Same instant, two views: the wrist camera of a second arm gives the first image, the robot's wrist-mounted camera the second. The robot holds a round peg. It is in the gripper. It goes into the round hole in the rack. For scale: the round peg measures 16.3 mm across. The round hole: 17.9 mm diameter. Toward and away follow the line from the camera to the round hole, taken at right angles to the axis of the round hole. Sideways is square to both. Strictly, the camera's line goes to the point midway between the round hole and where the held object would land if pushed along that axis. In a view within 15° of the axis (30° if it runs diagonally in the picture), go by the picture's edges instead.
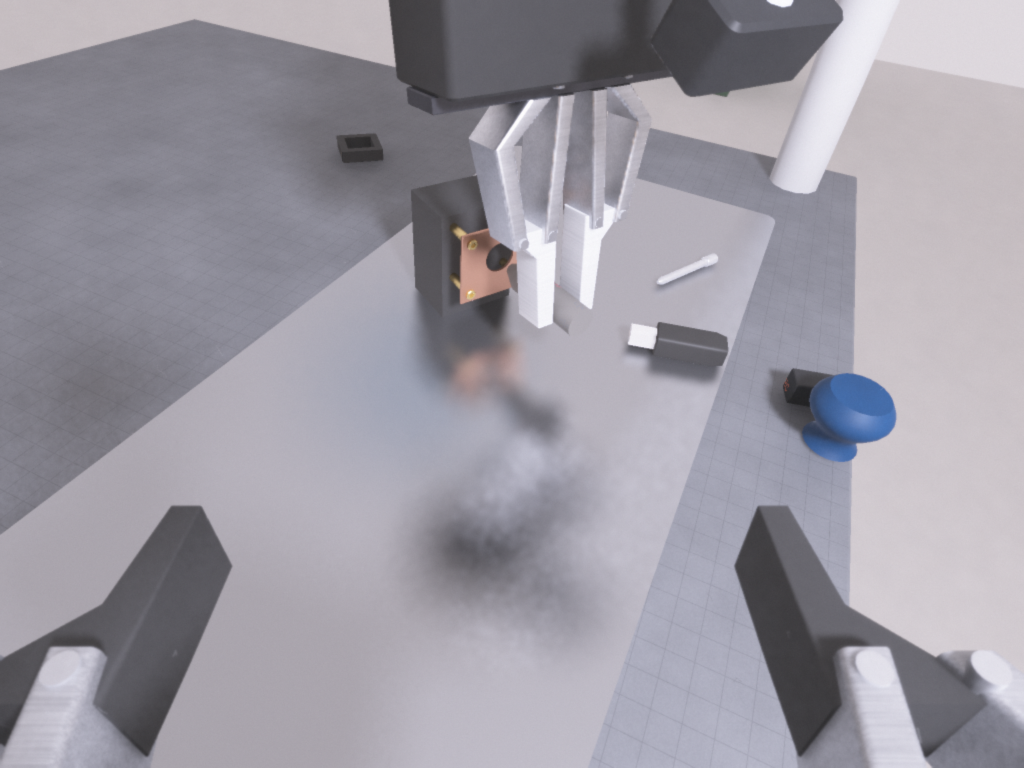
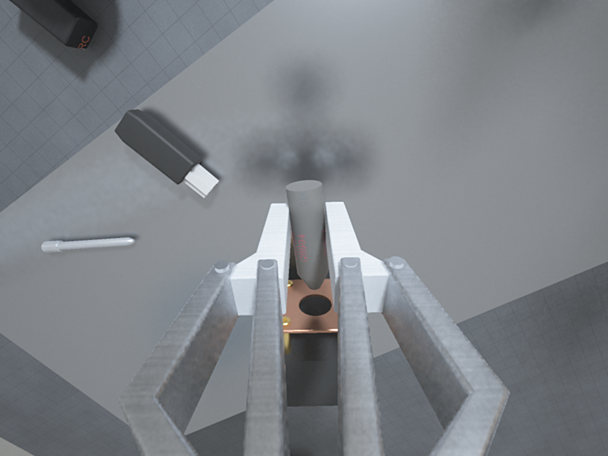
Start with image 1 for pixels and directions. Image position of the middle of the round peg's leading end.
[511, 268]
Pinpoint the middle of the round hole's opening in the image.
[499, 257]
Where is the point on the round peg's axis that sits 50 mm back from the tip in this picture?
[573, 317]
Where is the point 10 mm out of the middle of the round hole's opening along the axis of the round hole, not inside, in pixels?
[509, 266]
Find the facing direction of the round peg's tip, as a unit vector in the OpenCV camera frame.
[-0.62, -0.58, 0.53]
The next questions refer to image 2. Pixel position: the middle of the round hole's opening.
[315, 304]
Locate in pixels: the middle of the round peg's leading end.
[314, 286]
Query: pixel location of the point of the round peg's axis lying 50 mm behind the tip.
[304, 196]
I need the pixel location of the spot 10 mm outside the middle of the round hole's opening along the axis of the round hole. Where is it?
[314, 289]
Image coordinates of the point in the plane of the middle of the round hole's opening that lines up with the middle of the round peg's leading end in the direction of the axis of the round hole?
[315, 303]
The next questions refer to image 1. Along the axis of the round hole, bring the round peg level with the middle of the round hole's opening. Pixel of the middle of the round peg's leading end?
[499, 258]
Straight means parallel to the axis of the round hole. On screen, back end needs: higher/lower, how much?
Lower, 3°
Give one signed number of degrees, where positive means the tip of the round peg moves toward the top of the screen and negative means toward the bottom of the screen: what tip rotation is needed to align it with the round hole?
3
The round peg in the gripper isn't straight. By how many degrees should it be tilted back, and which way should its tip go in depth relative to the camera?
3°, tip away from the camera
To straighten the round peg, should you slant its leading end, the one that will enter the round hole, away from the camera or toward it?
away
